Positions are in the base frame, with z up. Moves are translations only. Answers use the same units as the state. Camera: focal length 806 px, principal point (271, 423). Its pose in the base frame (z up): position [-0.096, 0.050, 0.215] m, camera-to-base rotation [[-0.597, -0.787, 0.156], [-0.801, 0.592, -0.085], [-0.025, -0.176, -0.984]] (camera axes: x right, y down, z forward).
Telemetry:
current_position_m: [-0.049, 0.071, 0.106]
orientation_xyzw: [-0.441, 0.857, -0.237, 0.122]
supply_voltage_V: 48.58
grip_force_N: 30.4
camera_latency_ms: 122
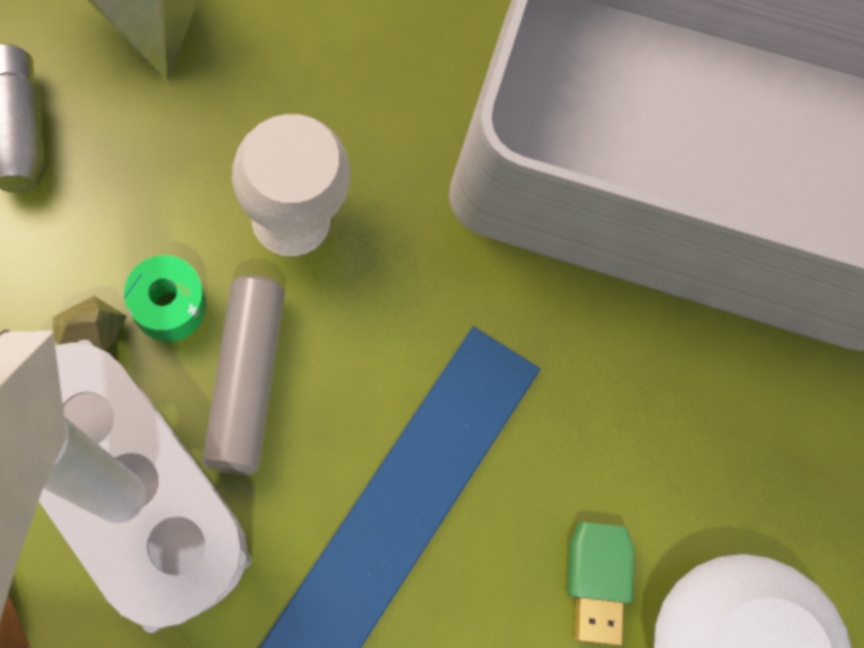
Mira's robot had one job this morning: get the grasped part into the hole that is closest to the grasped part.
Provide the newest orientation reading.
[-0.441, 0.857, -0.237, 0.122]
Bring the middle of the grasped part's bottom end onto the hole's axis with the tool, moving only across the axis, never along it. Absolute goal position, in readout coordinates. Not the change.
[-0.044, 0.069, 0.106]
